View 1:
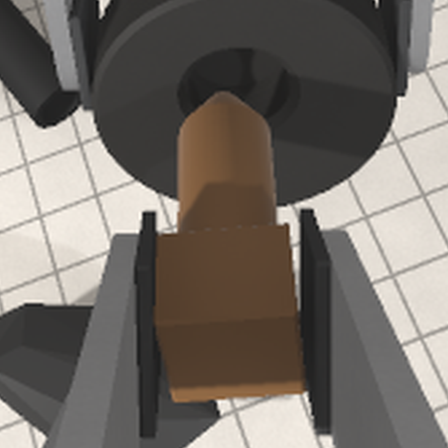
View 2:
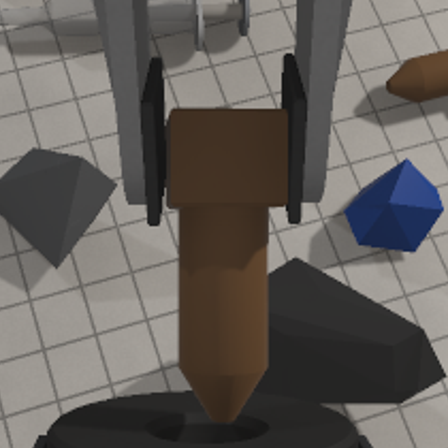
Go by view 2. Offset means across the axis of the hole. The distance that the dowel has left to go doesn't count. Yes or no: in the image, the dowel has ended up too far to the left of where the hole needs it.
No

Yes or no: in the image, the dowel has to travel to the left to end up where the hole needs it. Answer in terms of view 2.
Yes
